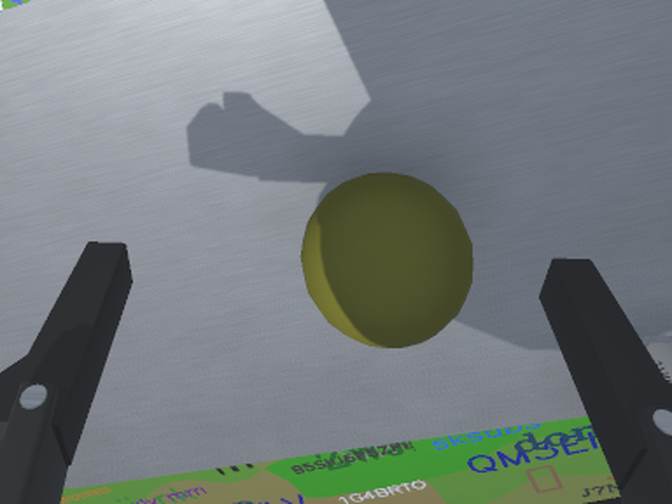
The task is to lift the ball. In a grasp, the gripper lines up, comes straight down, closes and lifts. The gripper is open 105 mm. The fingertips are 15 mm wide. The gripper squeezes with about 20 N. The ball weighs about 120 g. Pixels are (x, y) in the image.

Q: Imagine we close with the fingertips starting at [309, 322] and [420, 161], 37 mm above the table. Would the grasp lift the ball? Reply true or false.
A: true
